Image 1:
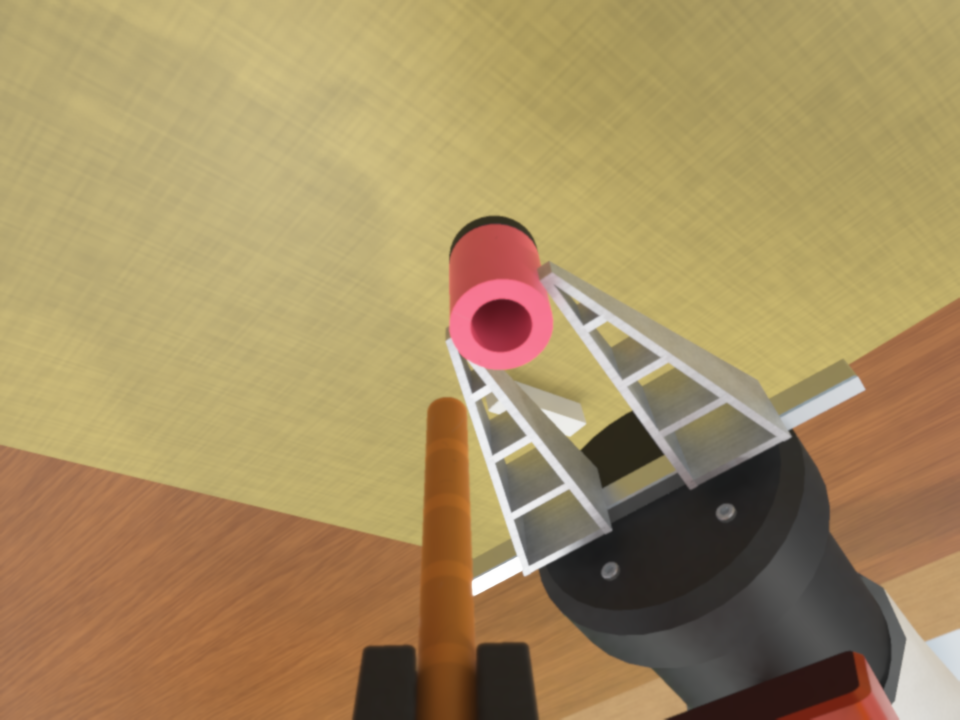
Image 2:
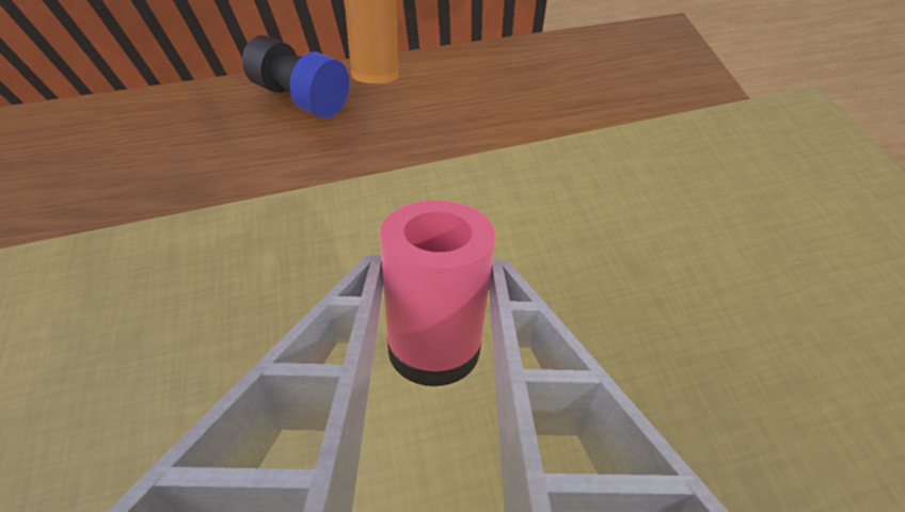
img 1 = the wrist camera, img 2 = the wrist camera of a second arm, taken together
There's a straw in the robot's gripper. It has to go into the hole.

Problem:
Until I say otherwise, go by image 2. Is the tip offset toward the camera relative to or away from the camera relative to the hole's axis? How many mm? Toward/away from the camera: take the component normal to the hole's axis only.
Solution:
Away, 5.7 mm
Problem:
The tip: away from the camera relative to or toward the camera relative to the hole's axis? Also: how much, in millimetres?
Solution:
Away, 5.7 mm
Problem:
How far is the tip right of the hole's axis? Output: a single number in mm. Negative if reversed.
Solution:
-11.4
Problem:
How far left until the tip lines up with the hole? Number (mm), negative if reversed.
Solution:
-11.4
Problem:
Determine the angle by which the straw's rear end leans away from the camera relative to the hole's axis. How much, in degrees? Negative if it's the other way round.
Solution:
0
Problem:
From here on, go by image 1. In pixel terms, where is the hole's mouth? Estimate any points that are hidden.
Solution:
x=501, y=326
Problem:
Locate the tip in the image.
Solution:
x=447, y=413
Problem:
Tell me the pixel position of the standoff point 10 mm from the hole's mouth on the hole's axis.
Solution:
x=504, y=349
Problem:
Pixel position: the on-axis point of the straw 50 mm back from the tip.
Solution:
x=446, y=618
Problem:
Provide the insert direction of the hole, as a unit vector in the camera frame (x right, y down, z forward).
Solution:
[-0.04, -0.53, 0.85]
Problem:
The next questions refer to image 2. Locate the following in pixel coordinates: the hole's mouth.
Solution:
x=438, y=230
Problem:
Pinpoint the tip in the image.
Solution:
x=375, y=75
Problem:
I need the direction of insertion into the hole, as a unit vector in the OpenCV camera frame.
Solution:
[-0.05, 0.78, 0.63]
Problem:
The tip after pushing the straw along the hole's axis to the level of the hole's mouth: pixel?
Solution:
x=383, y=215
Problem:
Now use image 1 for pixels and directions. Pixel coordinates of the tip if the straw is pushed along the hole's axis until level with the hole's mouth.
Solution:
x=447, y=338
